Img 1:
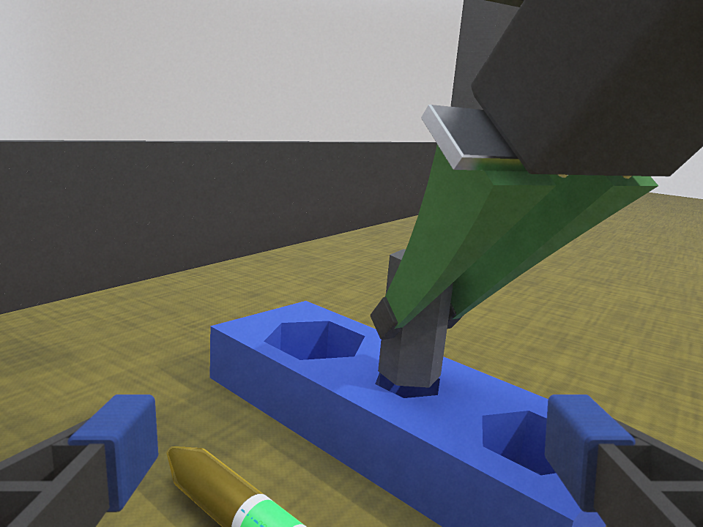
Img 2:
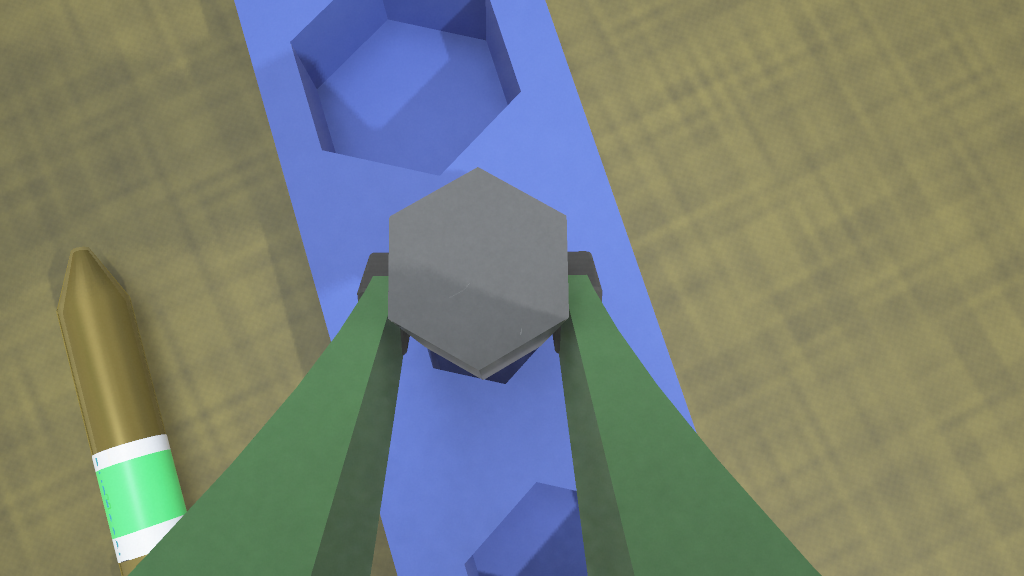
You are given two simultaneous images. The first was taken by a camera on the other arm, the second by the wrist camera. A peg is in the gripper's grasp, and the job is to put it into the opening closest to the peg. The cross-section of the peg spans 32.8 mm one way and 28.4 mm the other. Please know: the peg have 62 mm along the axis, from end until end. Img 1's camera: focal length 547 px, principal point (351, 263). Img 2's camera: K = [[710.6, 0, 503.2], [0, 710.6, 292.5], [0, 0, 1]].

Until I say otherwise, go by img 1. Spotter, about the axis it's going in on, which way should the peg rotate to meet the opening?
Counterclockwise

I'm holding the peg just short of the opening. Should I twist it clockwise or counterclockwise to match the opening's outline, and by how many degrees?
Counterclockwise, 17 degrees.
